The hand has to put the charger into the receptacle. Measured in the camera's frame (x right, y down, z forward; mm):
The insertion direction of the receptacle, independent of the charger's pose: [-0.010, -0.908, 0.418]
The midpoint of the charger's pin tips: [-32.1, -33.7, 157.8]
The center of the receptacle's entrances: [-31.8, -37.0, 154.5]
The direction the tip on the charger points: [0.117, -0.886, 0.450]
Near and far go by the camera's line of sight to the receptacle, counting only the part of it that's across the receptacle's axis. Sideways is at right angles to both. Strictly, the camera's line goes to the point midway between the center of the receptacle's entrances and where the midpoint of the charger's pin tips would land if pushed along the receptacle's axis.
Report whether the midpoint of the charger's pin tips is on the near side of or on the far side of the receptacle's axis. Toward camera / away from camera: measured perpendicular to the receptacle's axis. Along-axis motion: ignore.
Far side
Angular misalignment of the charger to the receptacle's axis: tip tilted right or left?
Right
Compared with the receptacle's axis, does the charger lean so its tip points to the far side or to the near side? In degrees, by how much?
0 degrees
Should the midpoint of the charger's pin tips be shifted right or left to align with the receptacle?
Left
